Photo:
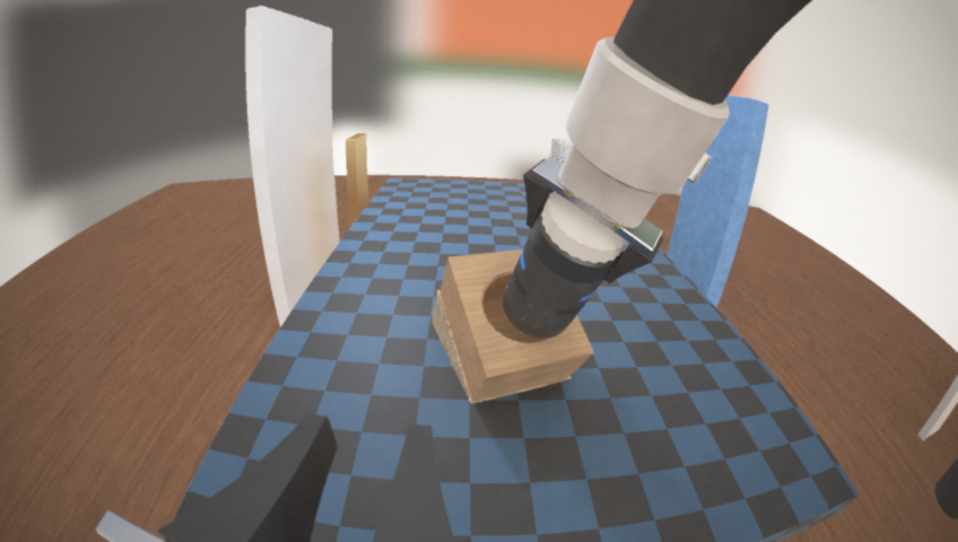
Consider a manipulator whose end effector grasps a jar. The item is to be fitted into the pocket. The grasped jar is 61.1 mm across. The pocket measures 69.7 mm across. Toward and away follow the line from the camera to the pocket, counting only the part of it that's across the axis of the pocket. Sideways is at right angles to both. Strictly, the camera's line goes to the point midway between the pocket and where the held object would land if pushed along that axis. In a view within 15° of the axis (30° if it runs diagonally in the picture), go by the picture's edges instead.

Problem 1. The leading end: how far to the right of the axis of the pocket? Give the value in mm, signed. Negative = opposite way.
10.8

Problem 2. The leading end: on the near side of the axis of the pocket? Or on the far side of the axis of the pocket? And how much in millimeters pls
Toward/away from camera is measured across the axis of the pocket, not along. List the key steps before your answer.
Leading end at (537, 306), pocket at (523, 305)
Gap along the axis ≈ 8.7 mm
Pushed straight in, it lands at (533, 312)
Its miss has a component of 0.4 px to the near side
Scale that way ≈ 0.93 px/mm
Offset = 0.4 / 0.93 = 0.4 mm
Answer: near side, 0.4 mm
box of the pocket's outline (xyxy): [483, 273, 560, 341]
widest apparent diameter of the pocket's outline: 81 px
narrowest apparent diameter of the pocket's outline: 64 px
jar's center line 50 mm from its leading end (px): (558, 271)
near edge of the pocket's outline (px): (505, 335)
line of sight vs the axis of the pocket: 37°
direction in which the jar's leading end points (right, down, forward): [-0.19, 0.58, 0.79]
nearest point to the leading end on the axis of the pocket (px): (526, 300)
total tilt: 1°
